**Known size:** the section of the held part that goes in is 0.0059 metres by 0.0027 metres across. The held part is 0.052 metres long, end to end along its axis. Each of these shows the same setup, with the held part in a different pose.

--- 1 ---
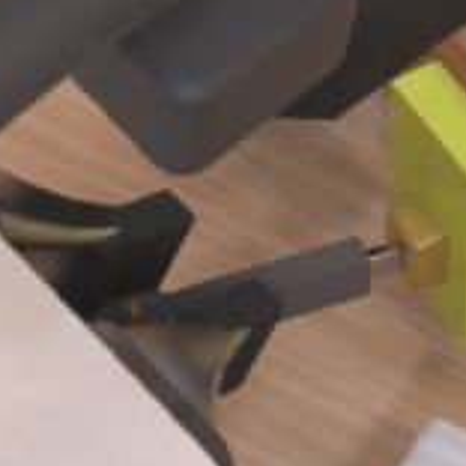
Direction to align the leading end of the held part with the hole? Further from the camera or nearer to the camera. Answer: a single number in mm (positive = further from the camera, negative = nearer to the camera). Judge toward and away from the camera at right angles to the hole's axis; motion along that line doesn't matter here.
0.0
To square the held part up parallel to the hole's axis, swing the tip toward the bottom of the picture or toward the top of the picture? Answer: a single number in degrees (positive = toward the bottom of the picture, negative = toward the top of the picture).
-8.4
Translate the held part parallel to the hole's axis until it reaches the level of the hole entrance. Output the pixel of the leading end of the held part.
[401, 253]
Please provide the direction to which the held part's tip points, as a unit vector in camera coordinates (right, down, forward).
[0.94, -0.28, 0.18]

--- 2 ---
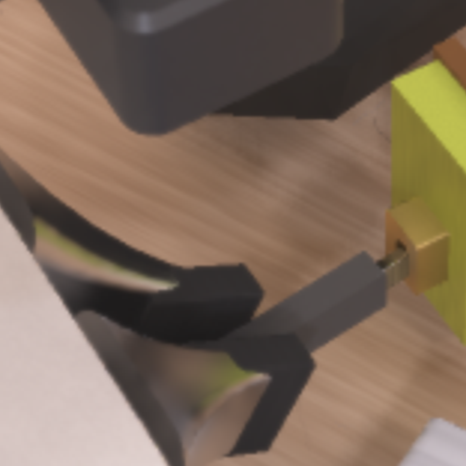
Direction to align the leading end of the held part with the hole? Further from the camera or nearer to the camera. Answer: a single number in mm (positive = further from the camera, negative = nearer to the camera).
0.7
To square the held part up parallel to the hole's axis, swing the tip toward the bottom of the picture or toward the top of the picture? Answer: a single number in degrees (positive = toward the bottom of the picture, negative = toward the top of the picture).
5.9
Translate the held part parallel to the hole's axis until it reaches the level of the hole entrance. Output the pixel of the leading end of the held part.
[406, 259]
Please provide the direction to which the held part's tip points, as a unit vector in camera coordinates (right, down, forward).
[0.80, -0.48, 0.36]

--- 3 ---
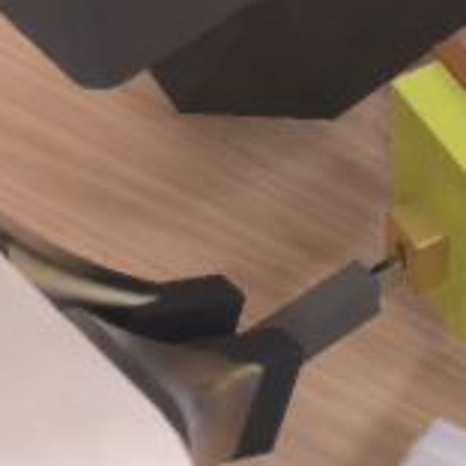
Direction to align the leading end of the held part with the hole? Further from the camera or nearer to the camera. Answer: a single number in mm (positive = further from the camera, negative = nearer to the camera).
2.6
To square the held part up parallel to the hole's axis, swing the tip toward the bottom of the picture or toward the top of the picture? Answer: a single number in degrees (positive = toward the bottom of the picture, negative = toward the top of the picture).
7.3
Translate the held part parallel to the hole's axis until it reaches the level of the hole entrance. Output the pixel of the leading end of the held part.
[410, 260]
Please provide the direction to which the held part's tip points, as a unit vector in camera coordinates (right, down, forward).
[0.79, -0.50, 0.37]

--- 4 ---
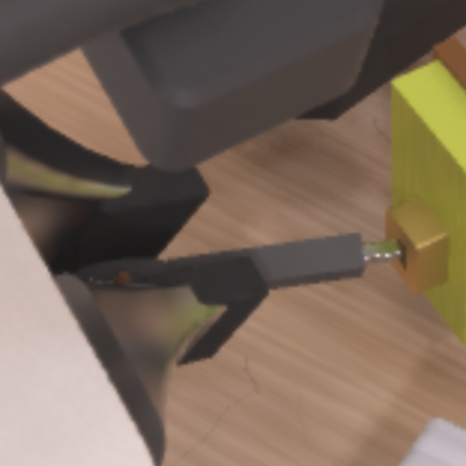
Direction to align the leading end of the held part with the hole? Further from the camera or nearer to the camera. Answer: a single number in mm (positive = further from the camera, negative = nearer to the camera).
1.4
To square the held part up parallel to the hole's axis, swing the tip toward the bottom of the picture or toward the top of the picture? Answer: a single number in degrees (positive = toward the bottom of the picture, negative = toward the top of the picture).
-17.3
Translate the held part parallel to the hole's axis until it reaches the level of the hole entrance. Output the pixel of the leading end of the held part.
[401, 247]
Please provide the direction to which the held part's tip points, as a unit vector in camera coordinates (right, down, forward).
[0.99, -0.14, 0.08]

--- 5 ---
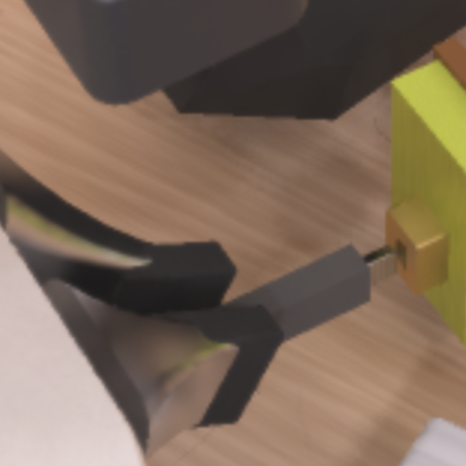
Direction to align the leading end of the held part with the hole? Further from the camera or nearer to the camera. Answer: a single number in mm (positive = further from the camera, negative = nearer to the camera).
0.0
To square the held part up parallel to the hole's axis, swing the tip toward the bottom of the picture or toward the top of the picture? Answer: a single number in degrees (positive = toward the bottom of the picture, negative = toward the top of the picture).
0.0
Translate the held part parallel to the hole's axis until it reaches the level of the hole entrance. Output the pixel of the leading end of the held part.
[401, 253]
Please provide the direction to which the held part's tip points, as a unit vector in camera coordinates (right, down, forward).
[0.86, -0.40, 0.30]

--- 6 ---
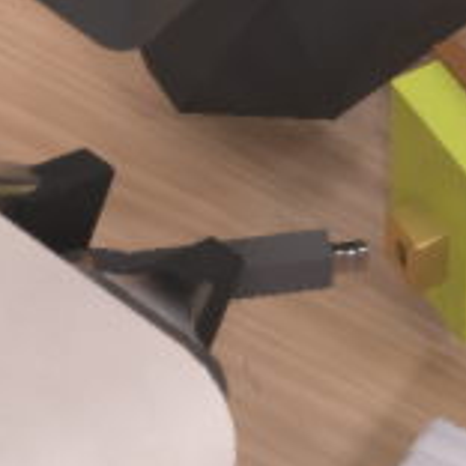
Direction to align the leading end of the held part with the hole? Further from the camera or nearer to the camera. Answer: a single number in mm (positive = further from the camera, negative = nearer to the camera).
3.8
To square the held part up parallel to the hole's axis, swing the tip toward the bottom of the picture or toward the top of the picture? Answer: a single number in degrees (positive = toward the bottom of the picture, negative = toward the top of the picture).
-18.3
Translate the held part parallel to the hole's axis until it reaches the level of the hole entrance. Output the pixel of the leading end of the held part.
[402, 236]
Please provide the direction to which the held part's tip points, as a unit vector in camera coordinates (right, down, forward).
[0.99, -0.12, 0.09]

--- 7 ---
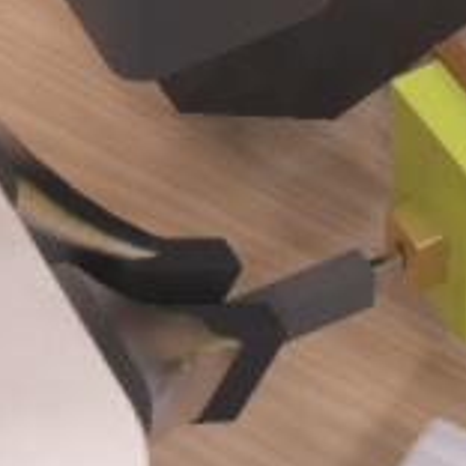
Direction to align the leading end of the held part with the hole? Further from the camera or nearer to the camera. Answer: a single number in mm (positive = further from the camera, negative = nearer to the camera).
1.8
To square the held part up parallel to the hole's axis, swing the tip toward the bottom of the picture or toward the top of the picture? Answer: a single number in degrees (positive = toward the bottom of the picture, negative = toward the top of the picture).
-2.8
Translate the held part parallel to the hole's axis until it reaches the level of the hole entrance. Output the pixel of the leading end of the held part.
[408, 258]
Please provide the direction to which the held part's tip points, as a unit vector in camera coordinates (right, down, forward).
[0.88, -0.35, 0.32]

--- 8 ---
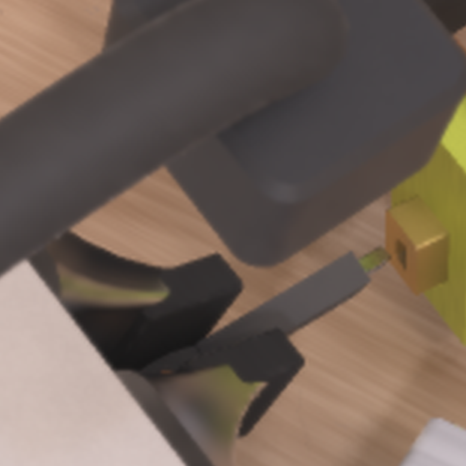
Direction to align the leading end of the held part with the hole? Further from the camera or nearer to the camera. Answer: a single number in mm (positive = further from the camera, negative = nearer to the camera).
-1.5
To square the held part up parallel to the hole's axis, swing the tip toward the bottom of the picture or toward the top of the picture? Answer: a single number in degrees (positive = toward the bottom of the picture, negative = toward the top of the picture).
5.1
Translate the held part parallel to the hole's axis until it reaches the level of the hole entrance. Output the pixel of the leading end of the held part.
[396, 249]
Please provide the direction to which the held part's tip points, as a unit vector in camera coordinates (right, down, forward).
[0.79, -0.46, 0.41]
